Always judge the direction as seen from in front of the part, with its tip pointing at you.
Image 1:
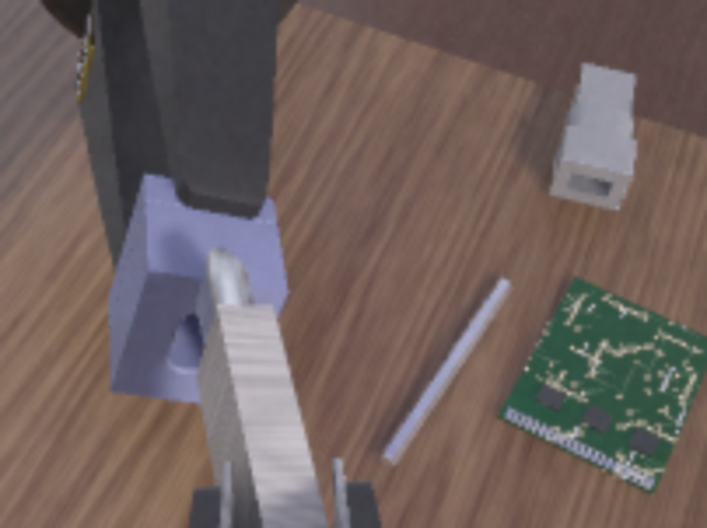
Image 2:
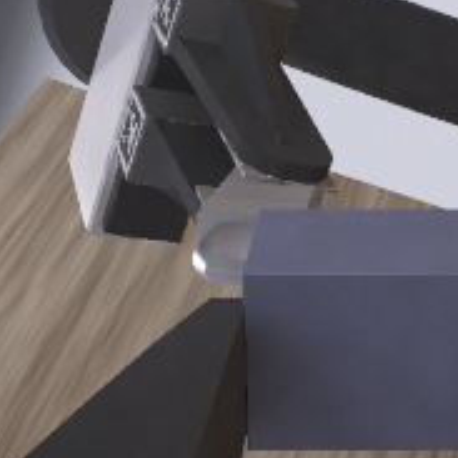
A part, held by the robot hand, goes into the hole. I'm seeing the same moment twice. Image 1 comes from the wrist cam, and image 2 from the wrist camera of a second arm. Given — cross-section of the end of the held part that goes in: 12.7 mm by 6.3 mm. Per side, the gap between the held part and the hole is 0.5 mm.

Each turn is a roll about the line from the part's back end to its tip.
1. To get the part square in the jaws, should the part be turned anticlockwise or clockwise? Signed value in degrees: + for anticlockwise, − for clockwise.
-15
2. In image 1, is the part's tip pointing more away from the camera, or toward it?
away
